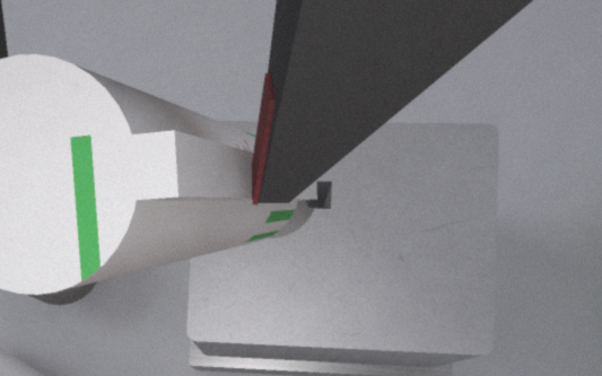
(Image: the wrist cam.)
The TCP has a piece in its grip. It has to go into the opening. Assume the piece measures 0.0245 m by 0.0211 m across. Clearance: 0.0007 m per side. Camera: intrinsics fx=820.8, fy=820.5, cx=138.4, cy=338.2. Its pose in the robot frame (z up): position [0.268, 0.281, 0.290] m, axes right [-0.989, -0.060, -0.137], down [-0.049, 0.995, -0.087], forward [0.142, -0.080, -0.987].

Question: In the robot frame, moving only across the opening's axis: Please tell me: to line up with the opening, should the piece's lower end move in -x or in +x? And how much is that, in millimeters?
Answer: -x, 5.3 mm
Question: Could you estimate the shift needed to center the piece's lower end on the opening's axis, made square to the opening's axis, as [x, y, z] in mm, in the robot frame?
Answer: [-5.3, -9.8, 0.0]
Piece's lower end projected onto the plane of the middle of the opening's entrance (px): (247, 232)
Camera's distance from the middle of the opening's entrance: 21.0 cm
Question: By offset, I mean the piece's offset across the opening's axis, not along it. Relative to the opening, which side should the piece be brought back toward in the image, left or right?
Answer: Right
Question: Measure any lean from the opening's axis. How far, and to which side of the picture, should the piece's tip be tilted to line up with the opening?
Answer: 11° to the left
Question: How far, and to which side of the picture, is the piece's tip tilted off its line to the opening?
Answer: 11° to the right
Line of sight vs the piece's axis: 11°
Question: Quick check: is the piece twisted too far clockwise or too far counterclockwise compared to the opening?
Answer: counterclockwise
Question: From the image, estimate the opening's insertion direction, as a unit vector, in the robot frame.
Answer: [0.00, 0.00, -1.00]
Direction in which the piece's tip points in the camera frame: [0.32, -0.16, 0.93]
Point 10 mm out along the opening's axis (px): (272, 182)
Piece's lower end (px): (246, 190)
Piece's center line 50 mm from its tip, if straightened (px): (243, 96)
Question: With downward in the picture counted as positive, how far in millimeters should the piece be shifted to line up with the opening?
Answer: -9.5 mm
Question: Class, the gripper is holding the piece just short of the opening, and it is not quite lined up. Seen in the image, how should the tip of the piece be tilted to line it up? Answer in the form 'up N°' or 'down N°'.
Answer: down 14°
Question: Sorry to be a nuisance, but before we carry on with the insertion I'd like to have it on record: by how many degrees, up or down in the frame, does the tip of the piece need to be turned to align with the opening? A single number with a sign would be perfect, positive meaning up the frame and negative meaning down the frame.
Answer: -14°
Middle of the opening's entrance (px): (271, 193)
